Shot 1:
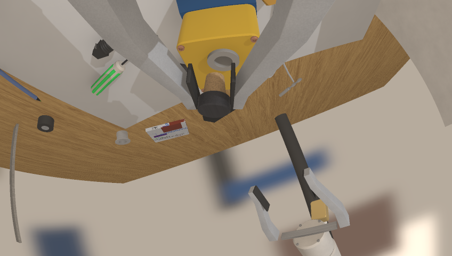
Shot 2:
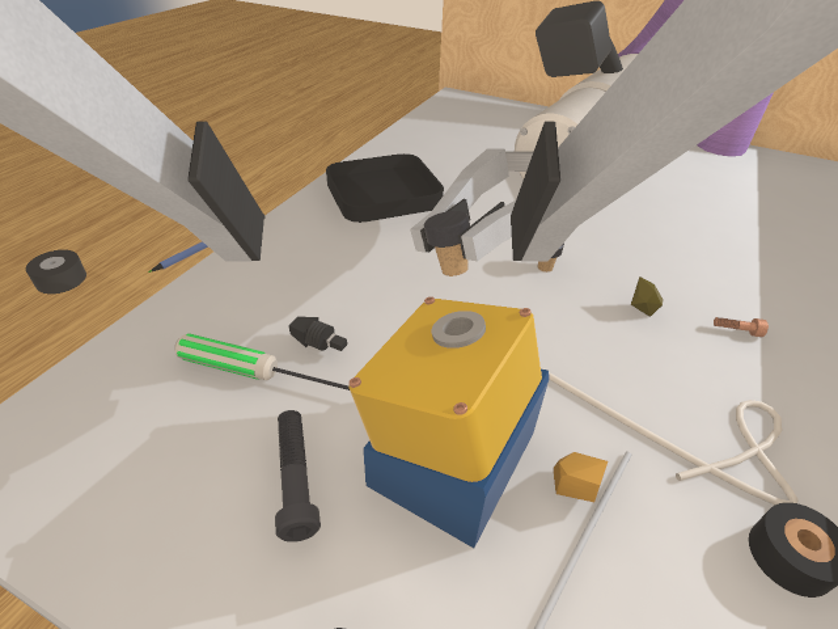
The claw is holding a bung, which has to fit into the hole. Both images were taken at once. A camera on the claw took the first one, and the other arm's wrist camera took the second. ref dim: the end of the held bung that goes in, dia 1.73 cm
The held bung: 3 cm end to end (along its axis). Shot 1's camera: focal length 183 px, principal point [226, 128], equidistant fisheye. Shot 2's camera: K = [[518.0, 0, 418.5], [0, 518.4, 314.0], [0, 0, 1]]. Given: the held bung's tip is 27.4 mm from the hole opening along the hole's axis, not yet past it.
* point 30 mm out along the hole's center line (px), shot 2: [447, 280]
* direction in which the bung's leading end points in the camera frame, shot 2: [0.20, 0.84, 0.50]
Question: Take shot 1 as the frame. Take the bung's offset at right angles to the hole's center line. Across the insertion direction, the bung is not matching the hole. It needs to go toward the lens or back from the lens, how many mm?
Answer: Back from the lens, 14 mm.
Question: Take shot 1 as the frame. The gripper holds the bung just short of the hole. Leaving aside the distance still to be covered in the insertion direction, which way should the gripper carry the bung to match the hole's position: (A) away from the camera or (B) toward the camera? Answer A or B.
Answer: A
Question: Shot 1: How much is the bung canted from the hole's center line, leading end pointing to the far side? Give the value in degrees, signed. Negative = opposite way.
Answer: 3
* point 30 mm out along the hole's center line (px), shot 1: [223, 89]
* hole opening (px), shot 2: [457, 326]
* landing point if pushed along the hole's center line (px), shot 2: [464, 310]
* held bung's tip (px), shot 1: [215, 77]
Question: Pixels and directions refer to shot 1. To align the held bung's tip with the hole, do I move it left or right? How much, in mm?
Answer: right, 7 mm
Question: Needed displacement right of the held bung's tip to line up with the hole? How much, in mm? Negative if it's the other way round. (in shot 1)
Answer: 7
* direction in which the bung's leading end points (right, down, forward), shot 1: [0.00, -0.94, 0.34]
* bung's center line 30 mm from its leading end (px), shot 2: [445, 219]
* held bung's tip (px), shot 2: [455, 269]
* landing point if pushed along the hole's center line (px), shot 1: [216, 52]
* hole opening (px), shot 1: [223, 62]
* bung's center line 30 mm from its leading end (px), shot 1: [213, 111]
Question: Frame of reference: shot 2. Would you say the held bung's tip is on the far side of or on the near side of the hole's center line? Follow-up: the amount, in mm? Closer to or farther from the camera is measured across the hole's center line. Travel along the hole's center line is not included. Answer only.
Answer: far side, 15 mm
